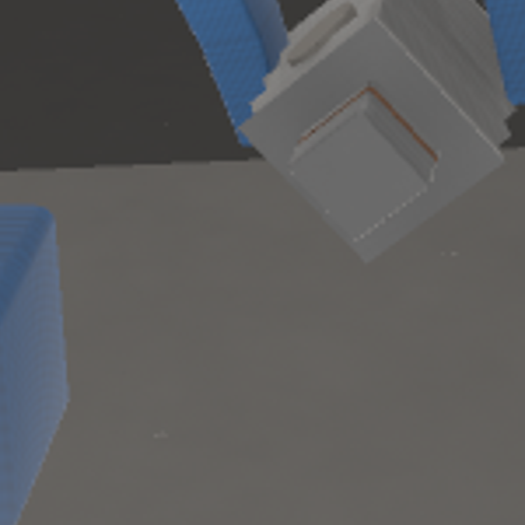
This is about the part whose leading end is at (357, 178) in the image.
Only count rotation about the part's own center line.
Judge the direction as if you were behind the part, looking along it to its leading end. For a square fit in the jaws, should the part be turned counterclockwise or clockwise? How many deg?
28.9° counterclockwise
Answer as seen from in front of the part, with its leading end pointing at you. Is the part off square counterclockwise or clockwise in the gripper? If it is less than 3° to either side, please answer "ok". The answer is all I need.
counterclockwise
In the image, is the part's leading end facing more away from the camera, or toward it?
toward
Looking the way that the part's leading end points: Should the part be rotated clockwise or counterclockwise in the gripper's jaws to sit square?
counterclockwise
